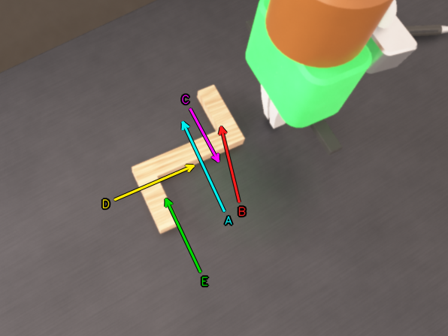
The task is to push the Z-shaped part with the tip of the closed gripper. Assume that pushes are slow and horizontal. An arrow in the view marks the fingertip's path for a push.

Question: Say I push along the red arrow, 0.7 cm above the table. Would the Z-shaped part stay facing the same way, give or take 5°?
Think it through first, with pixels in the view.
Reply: The push goes from [239, 201] to [221, 127].
In the view, it goes mostly up.
The center of mass is at [188, 155].
The push's line passes right of the center of mass.
Pushing up, right of the center of mass, turns it counterclockwise.
Answer: No
